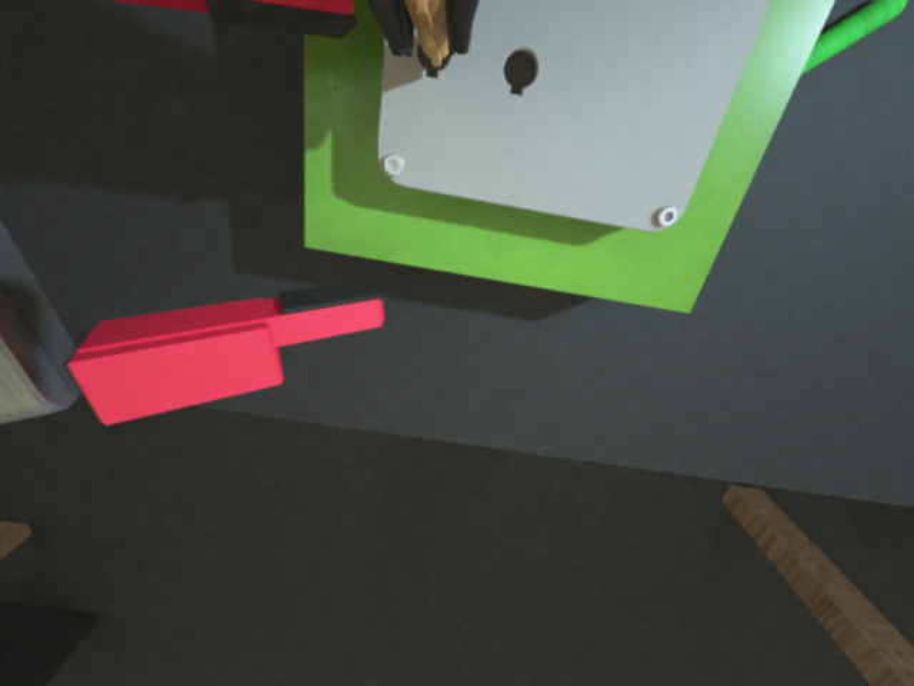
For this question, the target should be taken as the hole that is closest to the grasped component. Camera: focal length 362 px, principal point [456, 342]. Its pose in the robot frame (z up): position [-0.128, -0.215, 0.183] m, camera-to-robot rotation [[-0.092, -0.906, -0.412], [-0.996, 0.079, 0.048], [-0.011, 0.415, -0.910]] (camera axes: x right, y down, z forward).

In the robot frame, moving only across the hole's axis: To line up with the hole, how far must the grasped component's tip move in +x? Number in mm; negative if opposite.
-1
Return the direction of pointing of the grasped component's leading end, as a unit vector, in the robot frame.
[-0.02, -0.03, -1.00]
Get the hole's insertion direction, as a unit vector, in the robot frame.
[0.00, 0.00, -1.00]
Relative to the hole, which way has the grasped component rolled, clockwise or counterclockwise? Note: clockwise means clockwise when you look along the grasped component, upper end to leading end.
Counterclockwise
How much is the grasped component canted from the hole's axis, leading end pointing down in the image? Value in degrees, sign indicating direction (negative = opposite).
1
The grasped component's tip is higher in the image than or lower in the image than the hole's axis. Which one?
Higher
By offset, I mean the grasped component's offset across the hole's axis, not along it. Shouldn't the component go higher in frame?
No
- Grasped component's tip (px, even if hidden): [436, 41]
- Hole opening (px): [433, 51]
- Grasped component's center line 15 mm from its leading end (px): [430, 16]
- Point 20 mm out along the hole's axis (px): [427, 21]
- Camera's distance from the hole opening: 12.3 cm
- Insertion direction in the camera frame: [0.01, -0.42, 0.91]
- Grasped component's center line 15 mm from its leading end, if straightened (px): [432, 18]
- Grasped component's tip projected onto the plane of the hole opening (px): [437, 47]
